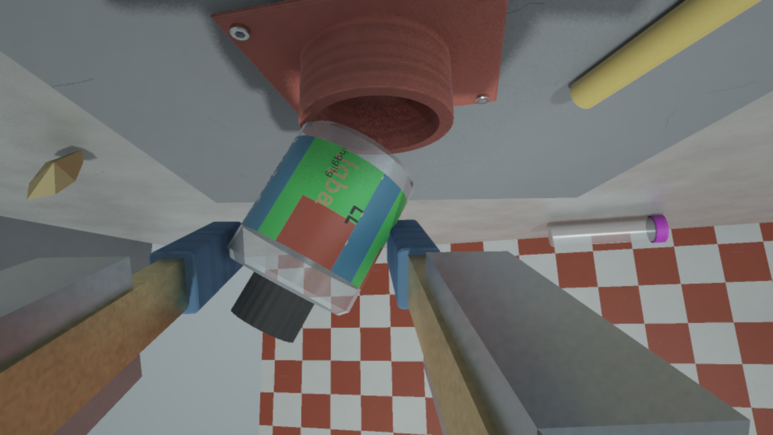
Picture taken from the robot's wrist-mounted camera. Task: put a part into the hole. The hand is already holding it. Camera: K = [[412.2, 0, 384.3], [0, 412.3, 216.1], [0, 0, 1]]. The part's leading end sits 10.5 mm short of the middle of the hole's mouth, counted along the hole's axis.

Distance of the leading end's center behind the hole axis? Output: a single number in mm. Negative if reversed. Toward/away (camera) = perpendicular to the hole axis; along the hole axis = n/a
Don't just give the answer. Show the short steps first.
Leading end at [360, 156], hole at [376, 127]
Gap along the axis ≈ 10.5 mm
Pushed straight in, it lands at [360, 123]
Its miss has a component of 3.4 px toward the viewer
Scale that way ≈ 1.41 px/mm
Offset = 3.4 / 1.41 = 2.4 mm
Answer: -2.4
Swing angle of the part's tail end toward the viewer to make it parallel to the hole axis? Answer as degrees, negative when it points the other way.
-1
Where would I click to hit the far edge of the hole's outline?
[376, 150]
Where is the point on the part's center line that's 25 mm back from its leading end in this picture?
[319, 228]
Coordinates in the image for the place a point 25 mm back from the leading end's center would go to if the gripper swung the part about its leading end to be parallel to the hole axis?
[361, 238]
